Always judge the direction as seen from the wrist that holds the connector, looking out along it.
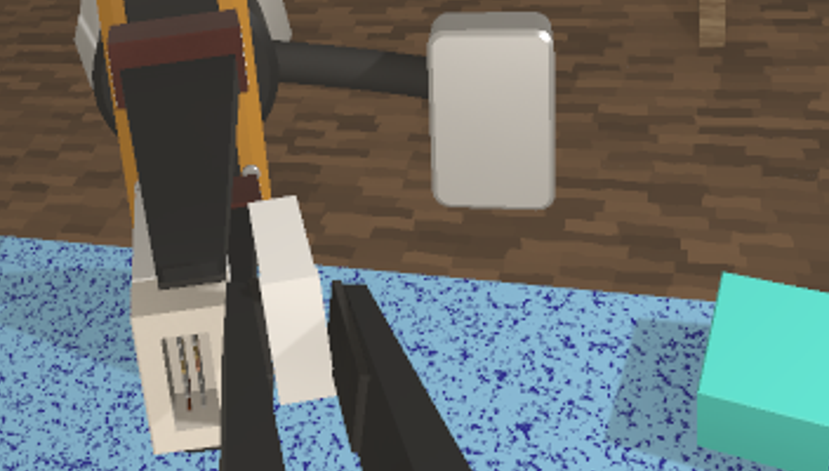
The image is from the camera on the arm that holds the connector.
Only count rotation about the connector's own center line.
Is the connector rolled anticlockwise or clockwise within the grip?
Anticlockwise
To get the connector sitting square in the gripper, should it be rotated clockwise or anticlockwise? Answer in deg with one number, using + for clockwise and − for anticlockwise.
12
